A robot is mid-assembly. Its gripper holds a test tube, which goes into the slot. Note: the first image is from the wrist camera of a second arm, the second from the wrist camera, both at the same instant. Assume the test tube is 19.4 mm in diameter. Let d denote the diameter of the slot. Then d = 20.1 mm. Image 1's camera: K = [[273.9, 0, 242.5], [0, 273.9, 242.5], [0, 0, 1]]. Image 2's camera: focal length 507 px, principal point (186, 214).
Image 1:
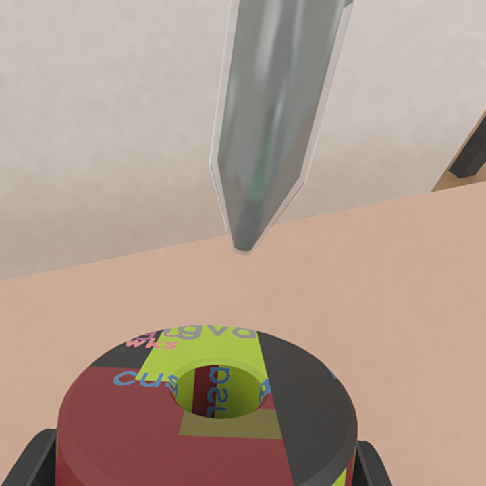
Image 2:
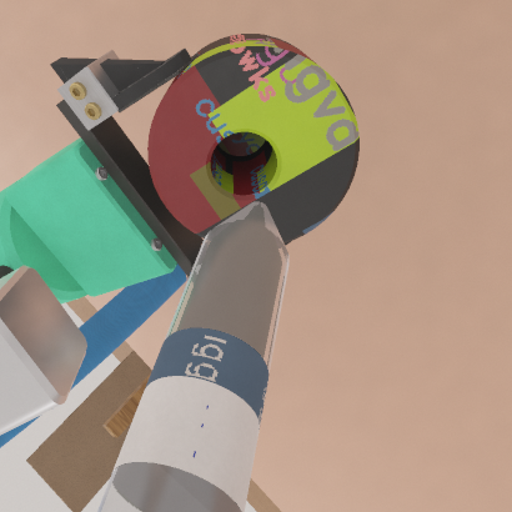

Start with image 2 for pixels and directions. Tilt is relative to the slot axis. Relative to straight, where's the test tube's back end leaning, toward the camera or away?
It's leaning away from the camera.

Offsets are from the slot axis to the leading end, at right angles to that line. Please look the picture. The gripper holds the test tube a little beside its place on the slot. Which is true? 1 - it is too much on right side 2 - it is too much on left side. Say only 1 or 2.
1

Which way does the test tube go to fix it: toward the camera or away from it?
Toward the camera, 1.7 mm.

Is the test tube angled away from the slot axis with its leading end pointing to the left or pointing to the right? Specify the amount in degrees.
right, 14°

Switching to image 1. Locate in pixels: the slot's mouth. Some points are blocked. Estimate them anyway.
(219, 382)

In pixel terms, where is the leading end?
(241, 250)

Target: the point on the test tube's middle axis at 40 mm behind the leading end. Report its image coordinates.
(284, 36)

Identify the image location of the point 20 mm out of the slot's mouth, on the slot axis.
(226, 296)

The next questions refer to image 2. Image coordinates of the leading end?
(258, 209)

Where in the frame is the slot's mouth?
(243, 165)

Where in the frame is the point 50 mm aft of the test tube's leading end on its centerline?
(208, 382)

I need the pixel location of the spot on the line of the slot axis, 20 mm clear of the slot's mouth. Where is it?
(245, 189)

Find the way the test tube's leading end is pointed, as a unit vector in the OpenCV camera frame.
[0.28, -0.60, 0.75]

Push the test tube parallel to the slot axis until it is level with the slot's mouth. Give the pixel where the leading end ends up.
(252, 169)

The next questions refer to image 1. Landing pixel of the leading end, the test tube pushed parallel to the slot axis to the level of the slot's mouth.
(231, 379)

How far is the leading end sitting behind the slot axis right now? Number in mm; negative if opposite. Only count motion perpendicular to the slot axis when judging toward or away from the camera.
1.6
